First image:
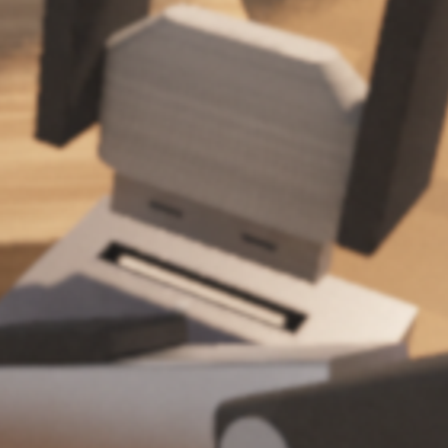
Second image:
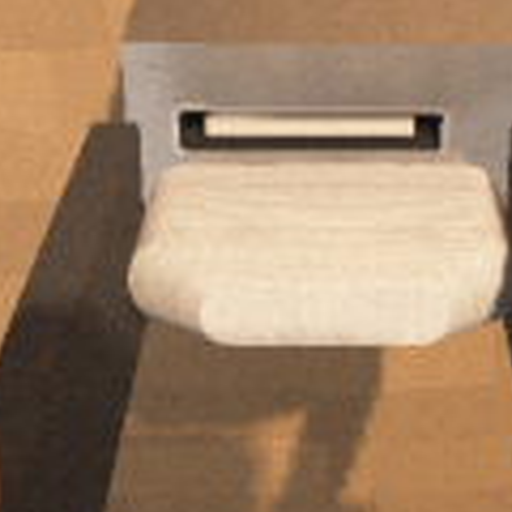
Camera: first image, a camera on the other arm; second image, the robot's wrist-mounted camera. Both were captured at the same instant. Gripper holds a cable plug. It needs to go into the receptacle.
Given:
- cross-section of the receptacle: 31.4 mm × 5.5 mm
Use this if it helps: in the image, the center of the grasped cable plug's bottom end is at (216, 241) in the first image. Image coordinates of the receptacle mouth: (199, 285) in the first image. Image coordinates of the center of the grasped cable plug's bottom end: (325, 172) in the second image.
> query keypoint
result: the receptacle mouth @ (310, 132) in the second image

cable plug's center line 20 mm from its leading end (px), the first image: (237, 109)
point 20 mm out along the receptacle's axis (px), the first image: (211, 168)
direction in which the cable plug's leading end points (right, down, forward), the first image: [-0.07, 0.87, 0.49]
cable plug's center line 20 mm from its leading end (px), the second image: (325, 260)
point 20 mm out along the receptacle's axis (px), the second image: (308, 230)
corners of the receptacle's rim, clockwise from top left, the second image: (177, 111), (443, 112), (441, 151), (179, 150)
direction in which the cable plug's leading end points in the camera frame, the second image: [-0.01, -0.28, 0.96]
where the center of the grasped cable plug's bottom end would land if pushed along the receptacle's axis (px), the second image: (324, 132)
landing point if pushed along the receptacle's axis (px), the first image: (210, 290)
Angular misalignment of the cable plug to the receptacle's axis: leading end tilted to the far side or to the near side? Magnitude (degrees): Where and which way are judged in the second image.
far side, 7 deg
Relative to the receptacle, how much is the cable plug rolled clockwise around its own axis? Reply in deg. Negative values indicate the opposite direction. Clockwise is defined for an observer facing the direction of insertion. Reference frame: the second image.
0
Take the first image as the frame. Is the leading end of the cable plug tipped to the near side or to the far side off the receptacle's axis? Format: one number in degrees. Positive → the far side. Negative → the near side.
-7
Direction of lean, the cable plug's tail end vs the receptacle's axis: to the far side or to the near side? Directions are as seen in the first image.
far side
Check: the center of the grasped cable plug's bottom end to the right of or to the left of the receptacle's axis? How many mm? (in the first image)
right, 1.6 mm
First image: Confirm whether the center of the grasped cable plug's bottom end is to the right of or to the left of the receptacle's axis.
right
